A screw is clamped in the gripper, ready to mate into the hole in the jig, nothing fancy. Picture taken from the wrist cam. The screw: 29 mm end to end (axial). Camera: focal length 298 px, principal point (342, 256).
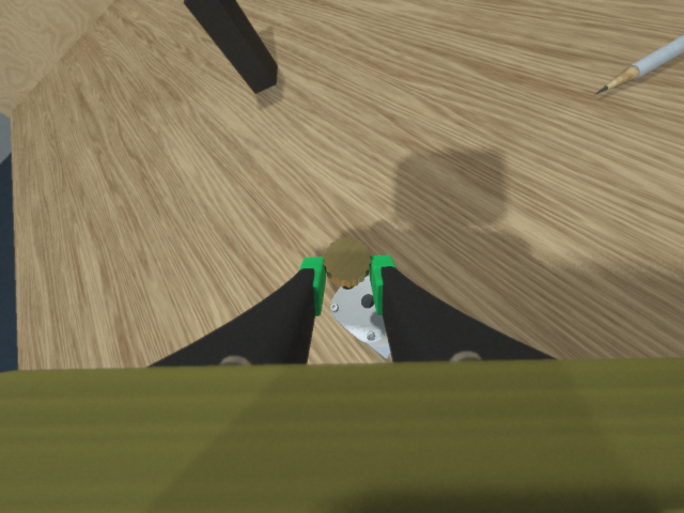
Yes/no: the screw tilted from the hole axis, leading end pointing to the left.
yes
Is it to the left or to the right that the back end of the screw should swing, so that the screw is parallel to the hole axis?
left
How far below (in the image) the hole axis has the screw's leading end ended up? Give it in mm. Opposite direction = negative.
-2.9
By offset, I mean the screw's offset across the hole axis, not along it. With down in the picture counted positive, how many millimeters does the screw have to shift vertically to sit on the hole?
2.9 mm
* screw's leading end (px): (347, 282)
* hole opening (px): (367, 301)
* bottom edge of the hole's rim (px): (368, 308)
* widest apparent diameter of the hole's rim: 15 px
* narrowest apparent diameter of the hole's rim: 14 px
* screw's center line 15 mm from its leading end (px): (347, 271)
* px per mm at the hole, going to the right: 1.7
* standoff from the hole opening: 28.1 mm
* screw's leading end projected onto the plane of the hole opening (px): (366, 296)
